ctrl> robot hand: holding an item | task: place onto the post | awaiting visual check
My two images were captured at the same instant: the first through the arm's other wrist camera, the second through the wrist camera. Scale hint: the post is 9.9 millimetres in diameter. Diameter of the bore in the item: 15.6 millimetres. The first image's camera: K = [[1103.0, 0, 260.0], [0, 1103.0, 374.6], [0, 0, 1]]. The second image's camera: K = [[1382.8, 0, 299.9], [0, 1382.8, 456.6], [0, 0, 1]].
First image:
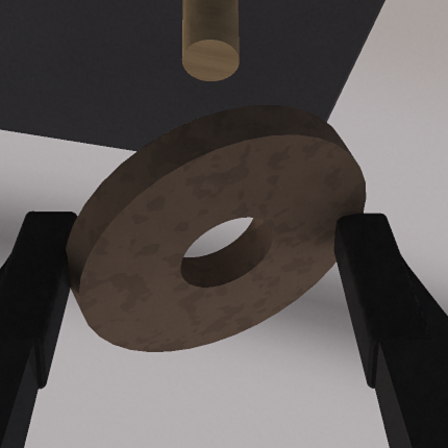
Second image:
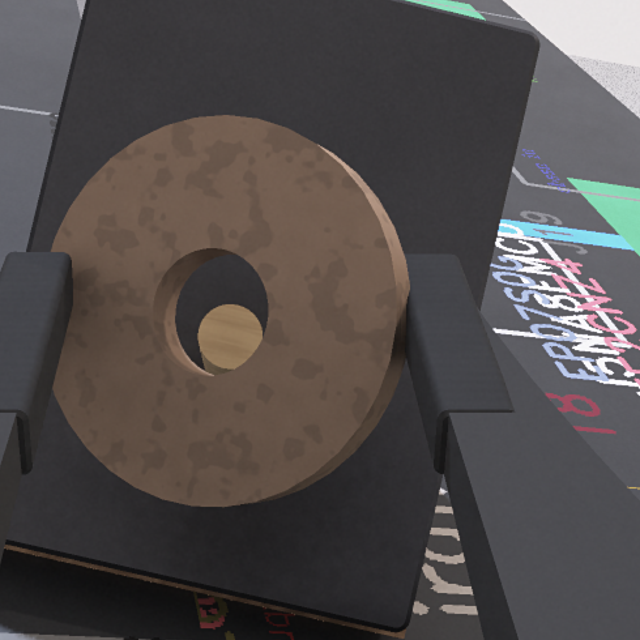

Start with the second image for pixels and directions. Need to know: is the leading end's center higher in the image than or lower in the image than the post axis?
lower
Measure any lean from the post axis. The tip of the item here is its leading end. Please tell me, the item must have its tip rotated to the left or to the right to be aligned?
To the left.
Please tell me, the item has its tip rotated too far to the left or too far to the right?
Too far to the right.
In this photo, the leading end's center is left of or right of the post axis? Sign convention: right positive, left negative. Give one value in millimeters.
0.1
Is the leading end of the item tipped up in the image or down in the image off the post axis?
up
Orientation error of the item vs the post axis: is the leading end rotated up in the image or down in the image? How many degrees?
up, 2.4 degrees
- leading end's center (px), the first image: (210, 223)
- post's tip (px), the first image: (210, 60)
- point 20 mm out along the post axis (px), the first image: (211, 151)
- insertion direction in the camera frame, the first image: [-0.02, -0.88, 0.48]
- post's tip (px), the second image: (230, 336)
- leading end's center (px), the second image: (230, 316)
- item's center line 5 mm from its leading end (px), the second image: (214, 312)
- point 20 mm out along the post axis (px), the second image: (230, 319)
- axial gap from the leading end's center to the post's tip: 35.7 mm
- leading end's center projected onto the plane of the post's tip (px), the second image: (231, 346)
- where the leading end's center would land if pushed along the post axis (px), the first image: (210, 54)
